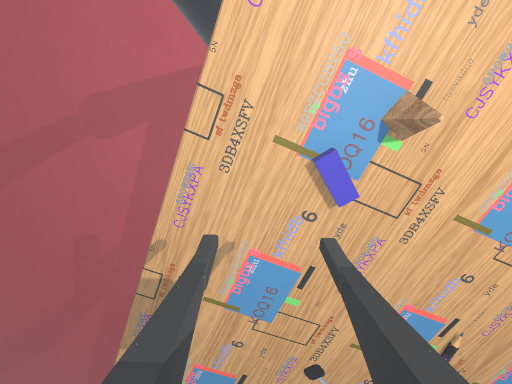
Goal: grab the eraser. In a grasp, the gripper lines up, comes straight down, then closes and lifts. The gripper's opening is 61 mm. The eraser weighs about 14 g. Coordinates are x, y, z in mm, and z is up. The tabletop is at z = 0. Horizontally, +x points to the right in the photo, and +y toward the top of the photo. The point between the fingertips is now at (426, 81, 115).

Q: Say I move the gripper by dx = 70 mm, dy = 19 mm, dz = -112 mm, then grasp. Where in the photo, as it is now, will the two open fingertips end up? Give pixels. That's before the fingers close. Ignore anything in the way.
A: (301, 165) and (359, 167)

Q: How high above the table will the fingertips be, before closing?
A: 2 mm

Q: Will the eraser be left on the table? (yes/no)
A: no
